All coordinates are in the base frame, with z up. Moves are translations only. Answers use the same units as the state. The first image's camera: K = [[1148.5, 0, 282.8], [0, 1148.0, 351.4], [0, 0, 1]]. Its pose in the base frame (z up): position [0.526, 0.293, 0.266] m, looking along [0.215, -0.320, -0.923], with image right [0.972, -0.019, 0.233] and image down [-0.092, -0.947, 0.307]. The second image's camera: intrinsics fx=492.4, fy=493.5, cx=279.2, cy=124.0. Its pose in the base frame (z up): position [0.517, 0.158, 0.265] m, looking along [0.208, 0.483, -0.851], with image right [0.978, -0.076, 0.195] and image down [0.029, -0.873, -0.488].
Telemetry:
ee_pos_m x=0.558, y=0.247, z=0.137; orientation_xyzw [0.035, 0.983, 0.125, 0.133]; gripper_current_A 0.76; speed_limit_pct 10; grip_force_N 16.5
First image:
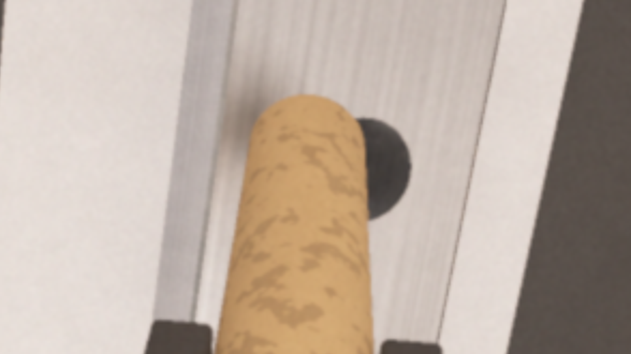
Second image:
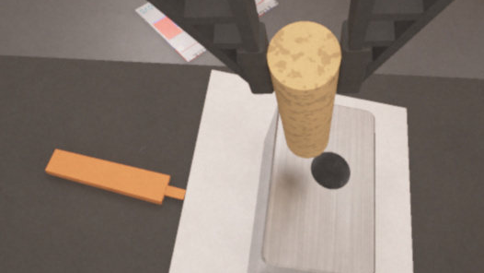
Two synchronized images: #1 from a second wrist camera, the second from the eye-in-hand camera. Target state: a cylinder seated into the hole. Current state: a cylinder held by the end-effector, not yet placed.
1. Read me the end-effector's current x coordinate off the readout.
0.558 m
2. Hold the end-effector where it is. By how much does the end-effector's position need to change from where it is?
x=0.000, y=0.000, z=0.000
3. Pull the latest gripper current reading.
0.76 A
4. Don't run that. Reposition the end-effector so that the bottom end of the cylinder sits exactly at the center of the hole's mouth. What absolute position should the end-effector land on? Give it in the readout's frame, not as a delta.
x=0.574, y=0.239, z=0.117
